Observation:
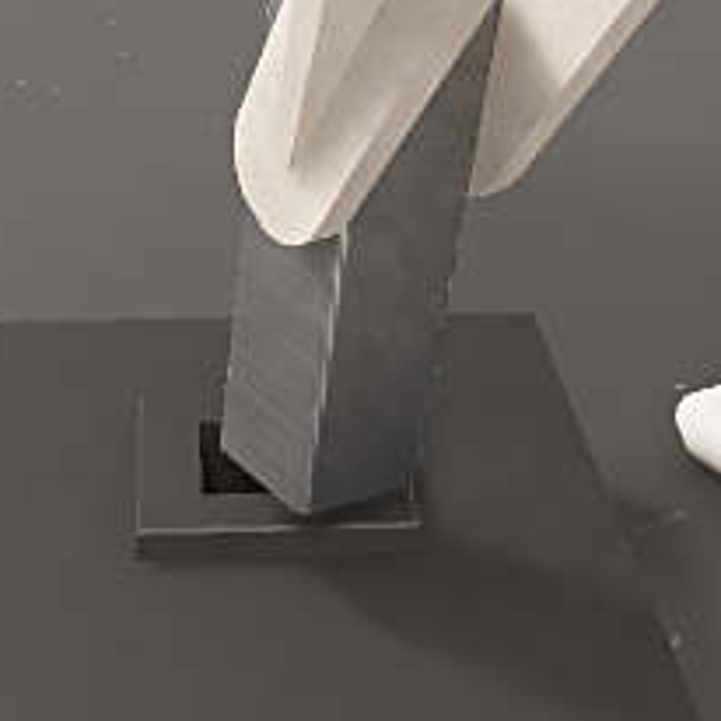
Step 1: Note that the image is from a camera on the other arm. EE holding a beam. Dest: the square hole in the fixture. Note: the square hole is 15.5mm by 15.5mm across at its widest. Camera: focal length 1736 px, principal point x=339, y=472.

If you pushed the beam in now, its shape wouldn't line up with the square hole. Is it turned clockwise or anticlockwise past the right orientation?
It's turned anticlockwise past it.

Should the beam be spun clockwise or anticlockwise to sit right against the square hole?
clockwise

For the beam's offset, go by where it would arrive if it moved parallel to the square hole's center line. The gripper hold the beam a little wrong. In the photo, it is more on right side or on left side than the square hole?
Right side

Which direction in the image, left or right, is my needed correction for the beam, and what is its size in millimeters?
Left, 4.8 mm

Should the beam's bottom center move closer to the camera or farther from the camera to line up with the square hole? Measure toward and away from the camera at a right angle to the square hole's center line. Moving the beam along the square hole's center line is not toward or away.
farther

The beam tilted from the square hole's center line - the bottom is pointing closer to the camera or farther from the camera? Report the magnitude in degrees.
farther, 0.1°

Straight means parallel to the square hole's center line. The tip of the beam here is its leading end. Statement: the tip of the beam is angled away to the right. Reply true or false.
false

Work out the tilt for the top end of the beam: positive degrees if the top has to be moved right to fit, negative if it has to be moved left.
-6.3°

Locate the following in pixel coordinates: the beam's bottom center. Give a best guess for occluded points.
x=317, y=463

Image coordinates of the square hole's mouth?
x=272, y=455

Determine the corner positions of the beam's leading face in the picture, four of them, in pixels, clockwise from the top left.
x=215, y=444, x=332, y=414, x=420, y=482, x=300, y=517

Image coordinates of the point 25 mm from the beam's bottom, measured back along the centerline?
x=350, y=237

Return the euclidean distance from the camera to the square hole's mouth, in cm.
18.8 cm

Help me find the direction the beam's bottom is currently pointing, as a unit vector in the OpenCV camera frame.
[-0.13, 0.85, 0.51]

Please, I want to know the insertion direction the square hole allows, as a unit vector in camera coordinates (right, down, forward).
[-0.02, 0.86, 0.51]

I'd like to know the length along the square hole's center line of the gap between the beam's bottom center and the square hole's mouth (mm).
5.4 mm

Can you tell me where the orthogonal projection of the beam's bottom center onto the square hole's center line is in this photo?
x=272, y=411

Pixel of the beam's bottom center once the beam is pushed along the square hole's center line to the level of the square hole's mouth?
x=316, y=508
